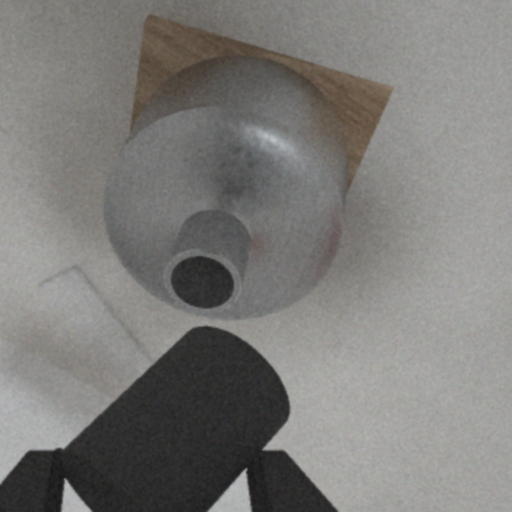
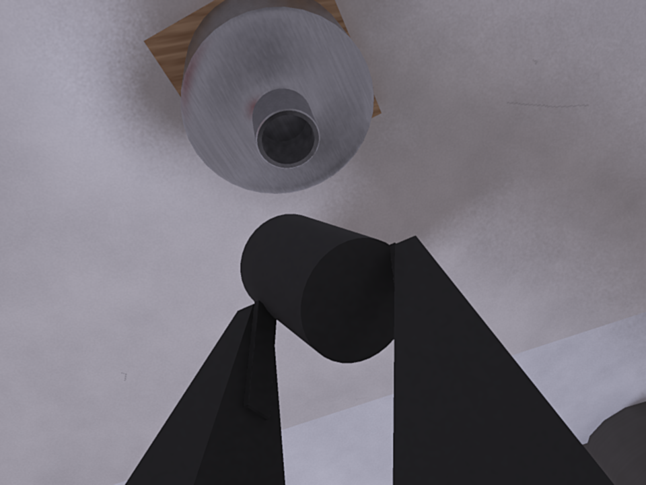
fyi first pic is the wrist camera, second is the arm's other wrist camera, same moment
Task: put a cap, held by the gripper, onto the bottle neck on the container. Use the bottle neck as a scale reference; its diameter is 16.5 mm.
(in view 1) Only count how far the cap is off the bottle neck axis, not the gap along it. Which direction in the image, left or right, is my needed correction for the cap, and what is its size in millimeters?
Left, 10 mm
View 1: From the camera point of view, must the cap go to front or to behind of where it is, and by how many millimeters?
To behind, 10 mm
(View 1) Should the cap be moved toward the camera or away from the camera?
away from the camera
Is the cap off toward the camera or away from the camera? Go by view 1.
toward the camera
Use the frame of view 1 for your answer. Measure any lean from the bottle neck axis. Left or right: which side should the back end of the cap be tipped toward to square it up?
Right
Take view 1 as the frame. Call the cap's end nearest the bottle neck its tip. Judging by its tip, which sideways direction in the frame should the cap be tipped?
Left
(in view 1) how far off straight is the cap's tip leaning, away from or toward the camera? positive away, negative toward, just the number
-11°
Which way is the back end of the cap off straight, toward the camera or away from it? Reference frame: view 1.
Away from the camera, by 11°.
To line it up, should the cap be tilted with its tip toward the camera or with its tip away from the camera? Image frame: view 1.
Tilt it 11° with its tip away from the camera.
